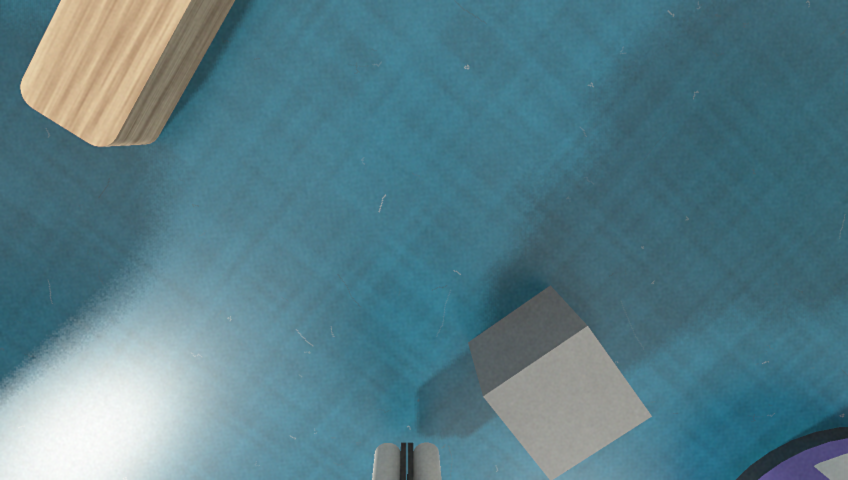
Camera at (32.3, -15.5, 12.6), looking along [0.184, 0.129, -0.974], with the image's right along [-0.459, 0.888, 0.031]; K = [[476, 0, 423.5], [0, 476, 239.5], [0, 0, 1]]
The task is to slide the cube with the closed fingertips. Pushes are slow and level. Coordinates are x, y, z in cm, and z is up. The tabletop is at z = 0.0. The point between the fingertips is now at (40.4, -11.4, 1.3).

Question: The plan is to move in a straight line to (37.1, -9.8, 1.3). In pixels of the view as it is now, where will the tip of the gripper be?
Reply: (515, 397)

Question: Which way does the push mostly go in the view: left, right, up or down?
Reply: right

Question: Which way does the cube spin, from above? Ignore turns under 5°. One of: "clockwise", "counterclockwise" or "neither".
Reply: neither

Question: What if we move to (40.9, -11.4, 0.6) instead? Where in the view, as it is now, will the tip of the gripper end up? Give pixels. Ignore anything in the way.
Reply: (399, 467)

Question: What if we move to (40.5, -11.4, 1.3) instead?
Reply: (405, 473)
